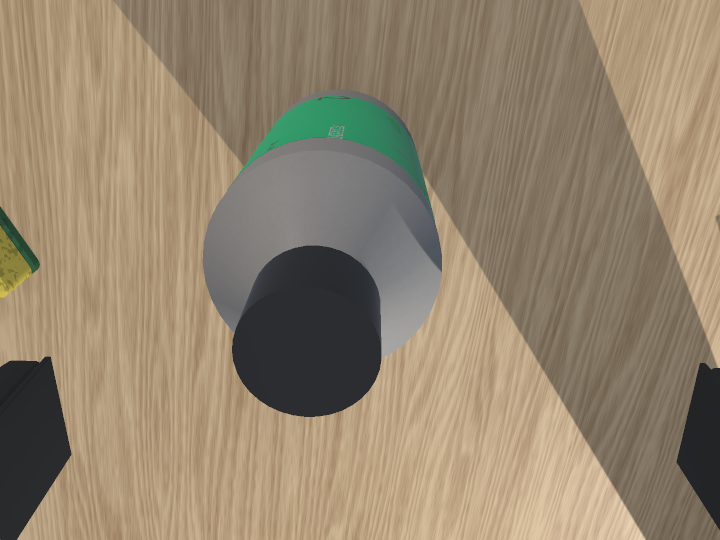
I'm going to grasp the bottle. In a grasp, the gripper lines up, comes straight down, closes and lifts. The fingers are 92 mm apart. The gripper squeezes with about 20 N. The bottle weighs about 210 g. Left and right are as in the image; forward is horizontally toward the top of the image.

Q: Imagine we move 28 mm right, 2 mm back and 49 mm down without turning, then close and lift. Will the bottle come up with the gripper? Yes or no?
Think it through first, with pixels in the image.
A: Open fingertips: (287, 284) and (715, 287)
Their height above the table: 112 mm
Way in: a finger hits the bottle at (271, 374).
Answer: No
